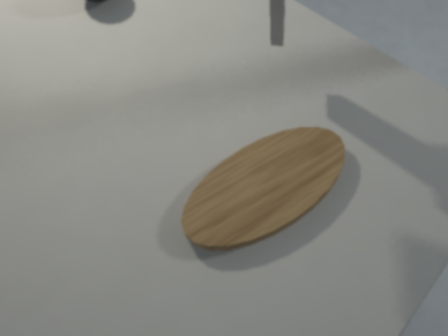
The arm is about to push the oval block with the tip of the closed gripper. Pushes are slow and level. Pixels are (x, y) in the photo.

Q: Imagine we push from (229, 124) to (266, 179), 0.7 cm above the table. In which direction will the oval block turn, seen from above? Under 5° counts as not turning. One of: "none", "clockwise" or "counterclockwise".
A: none
